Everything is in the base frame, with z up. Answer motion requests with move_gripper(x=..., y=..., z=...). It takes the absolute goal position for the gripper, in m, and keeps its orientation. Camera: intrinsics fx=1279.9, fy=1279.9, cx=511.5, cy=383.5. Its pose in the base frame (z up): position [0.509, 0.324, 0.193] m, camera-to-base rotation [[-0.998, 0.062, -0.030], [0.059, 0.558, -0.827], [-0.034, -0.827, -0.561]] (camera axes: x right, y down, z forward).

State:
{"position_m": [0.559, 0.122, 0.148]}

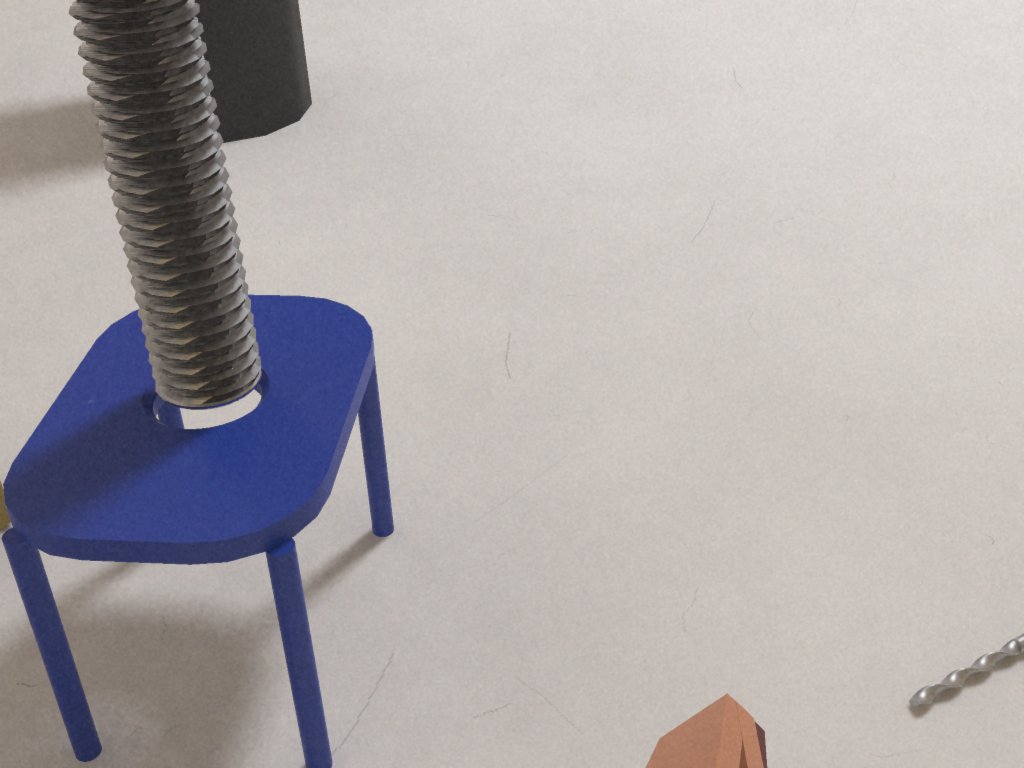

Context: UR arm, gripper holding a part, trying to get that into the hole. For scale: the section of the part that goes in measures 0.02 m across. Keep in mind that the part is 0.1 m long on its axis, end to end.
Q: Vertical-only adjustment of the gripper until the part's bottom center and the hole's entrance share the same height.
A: move_gripper(x=0.559, y=0.122, z=0.147)
